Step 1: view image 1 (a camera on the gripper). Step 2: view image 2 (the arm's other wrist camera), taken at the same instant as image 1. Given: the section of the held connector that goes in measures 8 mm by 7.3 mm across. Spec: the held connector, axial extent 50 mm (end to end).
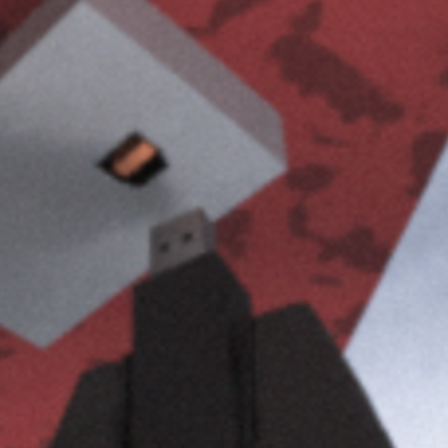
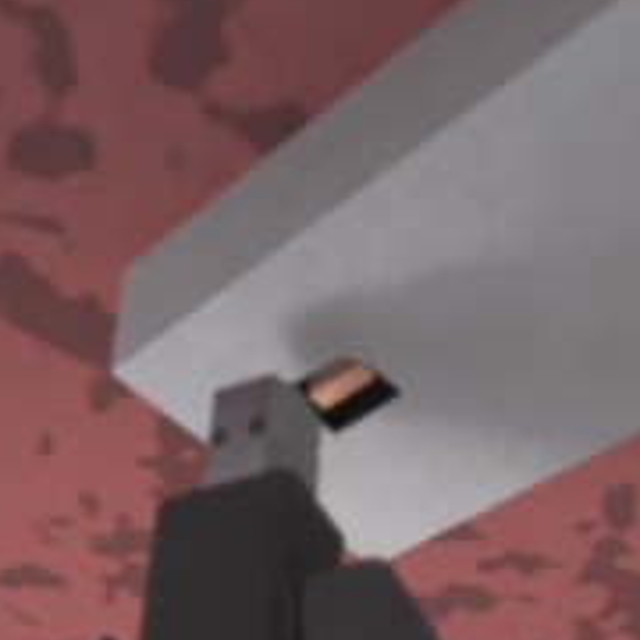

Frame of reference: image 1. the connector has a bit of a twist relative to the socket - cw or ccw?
cw
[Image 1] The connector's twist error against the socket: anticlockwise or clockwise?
The twist error is clockwise.
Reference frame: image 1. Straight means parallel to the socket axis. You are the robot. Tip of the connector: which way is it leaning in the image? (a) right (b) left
b
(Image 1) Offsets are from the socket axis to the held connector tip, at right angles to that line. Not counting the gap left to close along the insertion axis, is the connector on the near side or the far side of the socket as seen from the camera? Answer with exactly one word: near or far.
far
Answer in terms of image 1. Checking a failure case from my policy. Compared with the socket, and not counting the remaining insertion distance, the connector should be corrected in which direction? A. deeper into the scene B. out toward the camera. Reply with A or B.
B
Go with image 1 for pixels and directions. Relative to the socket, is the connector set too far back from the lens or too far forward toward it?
Too far back from the lens, 5.9 mm.
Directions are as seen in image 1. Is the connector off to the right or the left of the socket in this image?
The right
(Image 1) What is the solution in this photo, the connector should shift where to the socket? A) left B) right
A
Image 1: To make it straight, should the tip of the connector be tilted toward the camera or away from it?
The tip should be tilted 2.9° toward the camera.
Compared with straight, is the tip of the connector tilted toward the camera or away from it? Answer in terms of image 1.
The tip is tilted 2.9° away from the camera.
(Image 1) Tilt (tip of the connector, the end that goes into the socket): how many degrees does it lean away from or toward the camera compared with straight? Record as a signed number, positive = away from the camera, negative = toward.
2.9°
